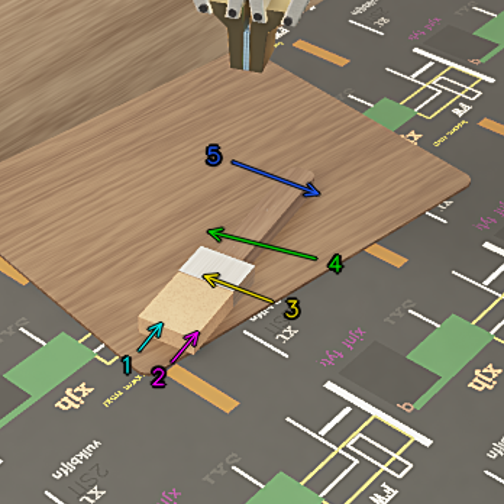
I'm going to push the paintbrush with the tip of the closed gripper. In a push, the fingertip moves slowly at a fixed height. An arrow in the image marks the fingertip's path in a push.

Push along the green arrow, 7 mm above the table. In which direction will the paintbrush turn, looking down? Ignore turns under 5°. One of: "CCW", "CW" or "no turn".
CCW
